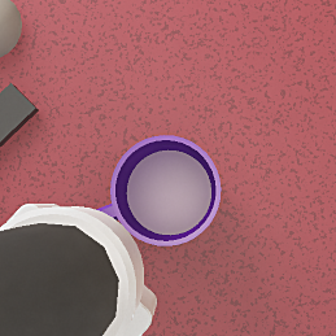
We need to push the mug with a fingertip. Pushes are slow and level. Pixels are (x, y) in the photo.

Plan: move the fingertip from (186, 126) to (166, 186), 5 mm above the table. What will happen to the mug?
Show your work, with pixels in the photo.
In the photo, it goes mostly down.
The center of mass is at (160, 194).
The push's line passes through the center of mass.
Pushing down, through the center of mass, slides it with almost no turn.
Answer: It slides along with almost no turn.
